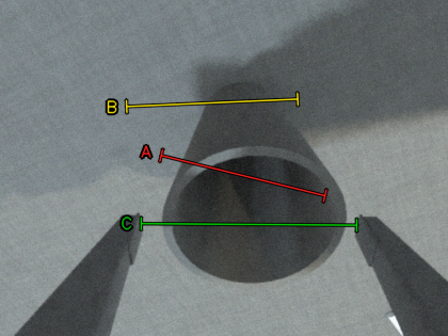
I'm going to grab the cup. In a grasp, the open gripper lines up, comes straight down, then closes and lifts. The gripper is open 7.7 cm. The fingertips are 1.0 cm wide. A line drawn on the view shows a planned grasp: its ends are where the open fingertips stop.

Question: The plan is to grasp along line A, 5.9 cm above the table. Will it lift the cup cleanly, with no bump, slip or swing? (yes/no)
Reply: yes
